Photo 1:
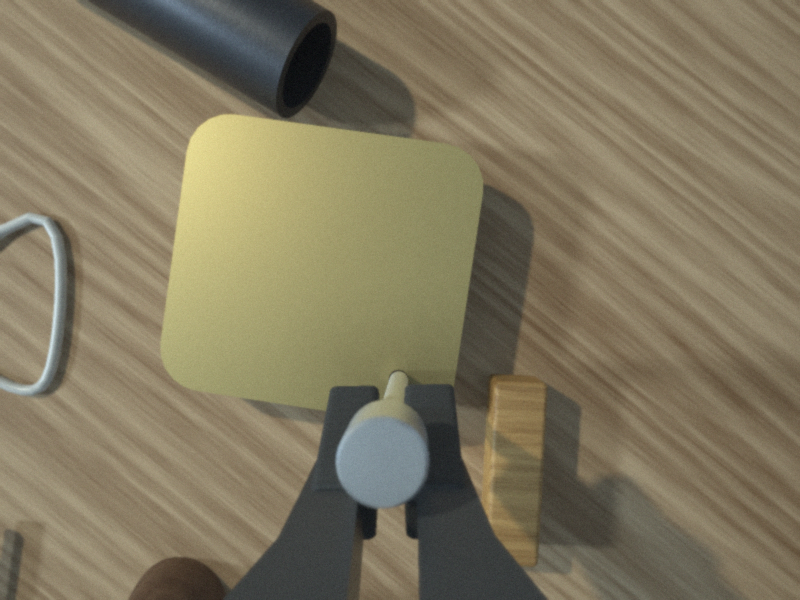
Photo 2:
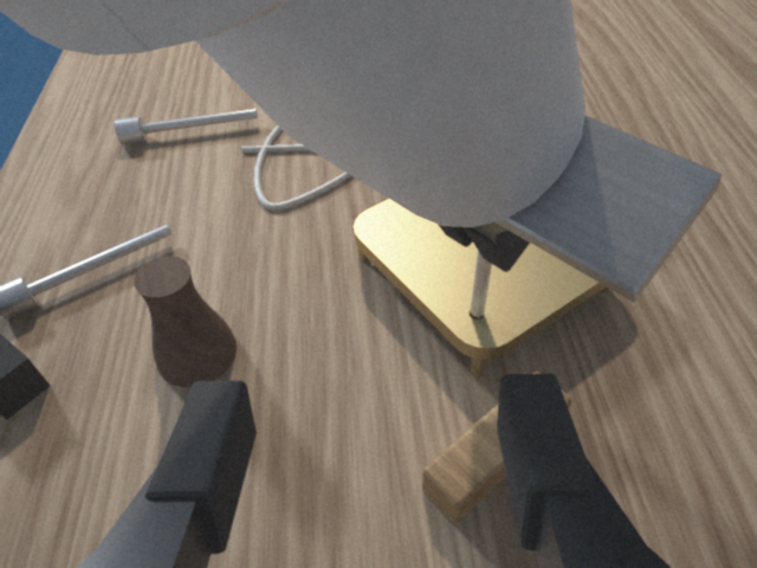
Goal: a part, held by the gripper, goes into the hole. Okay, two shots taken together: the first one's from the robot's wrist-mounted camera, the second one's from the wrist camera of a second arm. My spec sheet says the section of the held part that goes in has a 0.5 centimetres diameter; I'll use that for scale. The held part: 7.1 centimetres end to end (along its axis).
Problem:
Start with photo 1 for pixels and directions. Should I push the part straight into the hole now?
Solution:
Yes. It's lined up and straight, so push it straight in.
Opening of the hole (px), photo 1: (398, 379)
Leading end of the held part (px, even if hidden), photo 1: (398, 380)
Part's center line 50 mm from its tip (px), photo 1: (389, 426)
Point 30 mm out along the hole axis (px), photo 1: (394, 401)
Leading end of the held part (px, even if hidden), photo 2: (477, 311)
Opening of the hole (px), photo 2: (476, 313)
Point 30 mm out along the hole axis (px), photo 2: (485, 253)
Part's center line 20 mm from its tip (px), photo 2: (482, 272)
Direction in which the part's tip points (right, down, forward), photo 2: [0.03, 0.66, 0.75]
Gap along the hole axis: 1.4 mm
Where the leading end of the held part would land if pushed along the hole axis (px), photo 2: (476, 314)
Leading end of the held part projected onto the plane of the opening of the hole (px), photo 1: (399, 379)
